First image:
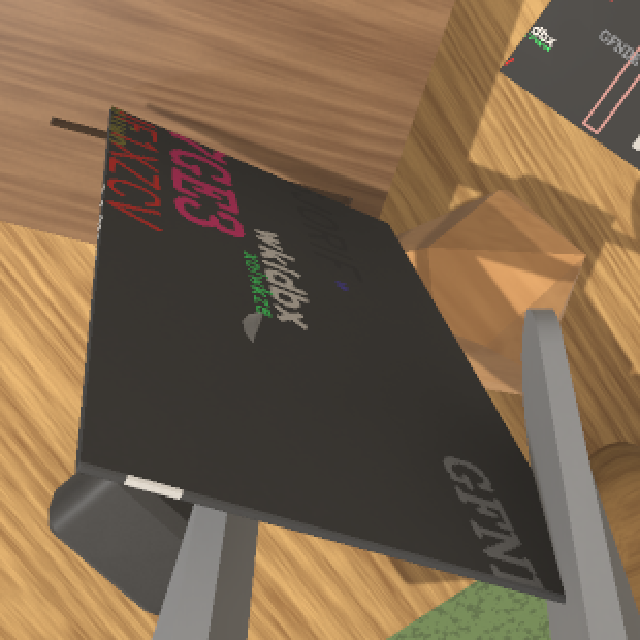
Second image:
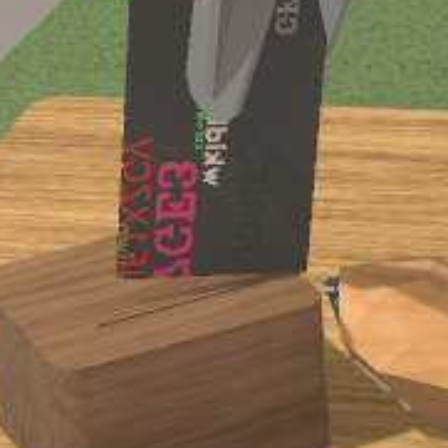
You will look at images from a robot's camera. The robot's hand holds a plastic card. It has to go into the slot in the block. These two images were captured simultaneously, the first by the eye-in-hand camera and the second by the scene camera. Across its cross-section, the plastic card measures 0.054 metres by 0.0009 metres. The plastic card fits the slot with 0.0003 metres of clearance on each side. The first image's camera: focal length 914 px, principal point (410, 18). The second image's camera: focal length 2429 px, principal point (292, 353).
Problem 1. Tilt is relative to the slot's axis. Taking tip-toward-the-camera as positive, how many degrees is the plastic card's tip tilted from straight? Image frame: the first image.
2 degrees
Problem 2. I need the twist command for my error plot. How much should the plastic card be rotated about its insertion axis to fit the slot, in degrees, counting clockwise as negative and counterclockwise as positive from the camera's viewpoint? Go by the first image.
11°
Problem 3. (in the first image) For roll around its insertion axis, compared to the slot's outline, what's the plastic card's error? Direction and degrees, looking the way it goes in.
Clockwise 11°
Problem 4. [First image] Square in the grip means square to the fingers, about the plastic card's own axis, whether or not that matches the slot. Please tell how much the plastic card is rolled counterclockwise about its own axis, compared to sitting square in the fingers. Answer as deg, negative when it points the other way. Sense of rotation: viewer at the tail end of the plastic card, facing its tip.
-31
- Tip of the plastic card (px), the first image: (257, 169)
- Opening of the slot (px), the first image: (206, 162)
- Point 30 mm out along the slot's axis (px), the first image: (190, 231)
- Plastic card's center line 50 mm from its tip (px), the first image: (305, 324)
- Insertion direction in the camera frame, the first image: [-0.14, -0.18, 0.97]
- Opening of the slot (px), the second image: (189, 301)
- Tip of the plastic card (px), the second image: (212, 275)
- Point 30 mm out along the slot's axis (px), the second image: (180, 201)
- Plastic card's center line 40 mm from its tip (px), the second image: (221, 137)
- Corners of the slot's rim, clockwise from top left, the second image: (98, 324), (275, 276), (277, 278), (101, 327)
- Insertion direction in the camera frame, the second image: [0.06, 0.88, 0.47]
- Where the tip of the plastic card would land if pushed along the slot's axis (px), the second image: (213, 290)
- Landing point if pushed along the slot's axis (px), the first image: (257, 161)
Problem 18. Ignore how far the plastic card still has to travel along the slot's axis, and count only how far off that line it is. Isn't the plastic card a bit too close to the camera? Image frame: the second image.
No
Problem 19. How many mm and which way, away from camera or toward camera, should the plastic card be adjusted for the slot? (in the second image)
5.8 mm toward the camera.
